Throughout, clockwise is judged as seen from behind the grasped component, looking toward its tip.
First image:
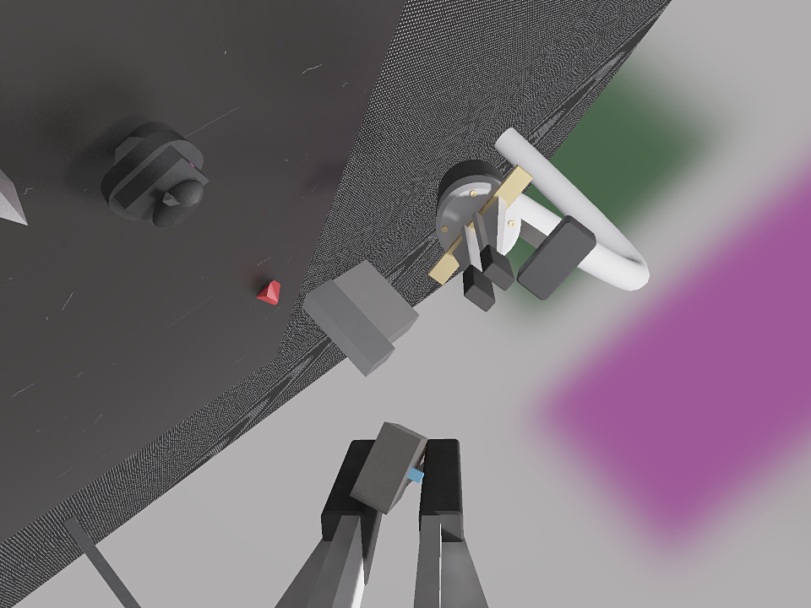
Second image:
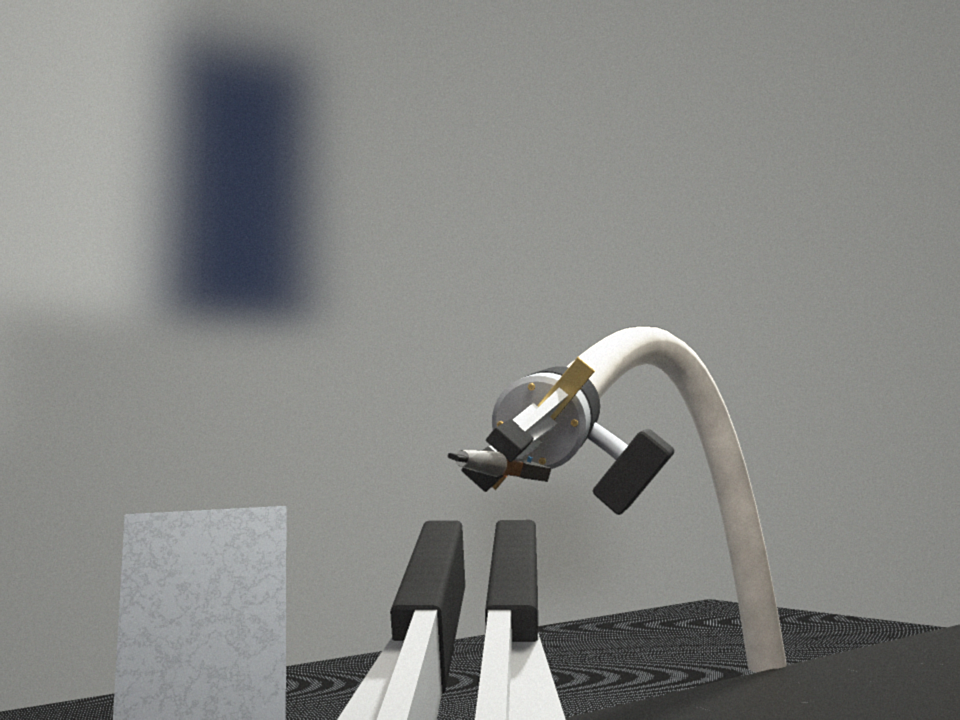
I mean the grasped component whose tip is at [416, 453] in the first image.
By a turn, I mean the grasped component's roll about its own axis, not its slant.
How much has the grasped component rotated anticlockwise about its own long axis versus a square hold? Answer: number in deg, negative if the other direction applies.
-26
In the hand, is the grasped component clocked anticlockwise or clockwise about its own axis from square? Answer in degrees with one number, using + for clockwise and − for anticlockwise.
26
